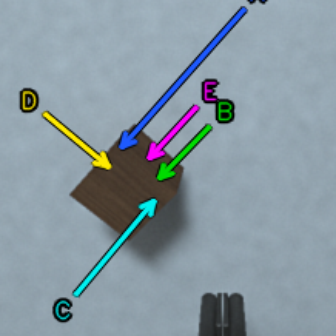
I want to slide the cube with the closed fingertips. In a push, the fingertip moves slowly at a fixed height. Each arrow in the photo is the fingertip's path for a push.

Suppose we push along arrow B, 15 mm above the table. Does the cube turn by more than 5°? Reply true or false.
true
